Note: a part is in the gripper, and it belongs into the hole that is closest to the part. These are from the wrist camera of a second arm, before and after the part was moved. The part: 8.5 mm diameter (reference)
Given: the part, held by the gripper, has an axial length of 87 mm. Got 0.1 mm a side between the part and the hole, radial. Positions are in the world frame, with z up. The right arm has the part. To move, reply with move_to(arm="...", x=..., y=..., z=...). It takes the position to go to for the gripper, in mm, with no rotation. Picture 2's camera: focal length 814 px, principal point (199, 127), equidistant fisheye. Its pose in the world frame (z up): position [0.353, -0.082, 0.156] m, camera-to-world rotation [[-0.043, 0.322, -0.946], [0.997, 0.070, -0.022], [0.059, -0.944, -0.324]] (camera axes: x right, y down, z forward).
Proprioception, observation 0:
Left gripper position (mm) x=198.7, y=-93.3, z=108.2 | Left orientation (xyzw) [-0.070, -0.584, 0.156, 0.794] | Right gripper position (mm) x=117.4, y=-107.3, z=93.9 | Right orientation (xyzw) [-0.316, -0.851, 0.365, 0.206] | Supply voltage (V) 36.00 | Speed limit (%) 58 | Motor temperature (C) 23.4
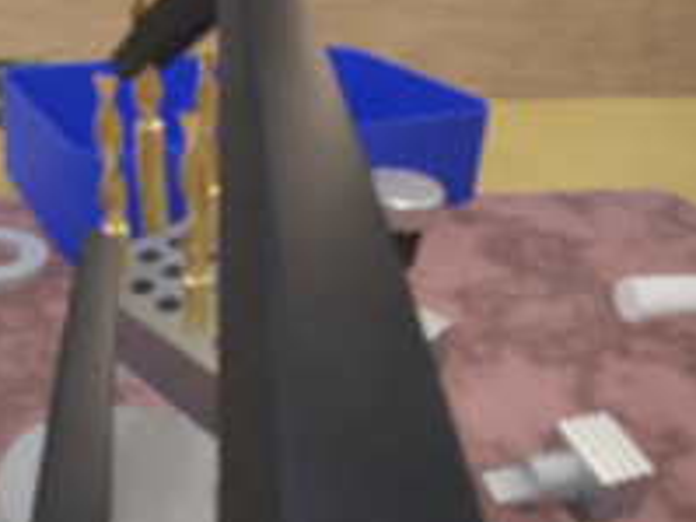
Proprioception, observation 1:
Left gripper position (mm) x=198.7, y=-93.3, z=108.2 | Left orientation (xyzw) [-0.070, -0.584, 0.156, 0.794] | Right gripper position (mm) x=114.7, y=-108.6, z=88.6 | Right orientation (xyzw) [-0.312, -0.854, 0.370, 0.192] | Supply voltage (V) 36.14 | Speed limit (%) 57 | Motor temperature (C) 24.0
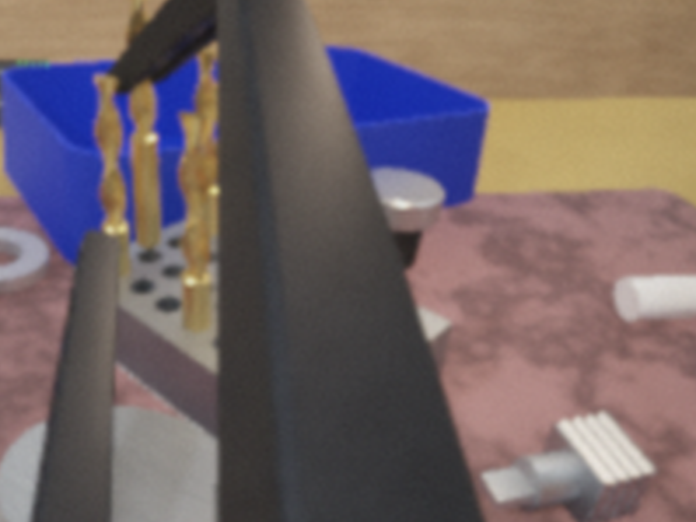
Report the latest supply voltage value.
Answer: 36.14 V
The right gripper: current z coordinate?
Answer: 88.6
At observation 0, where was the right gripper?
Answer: x=117.4, y=-107.3, z=93.9
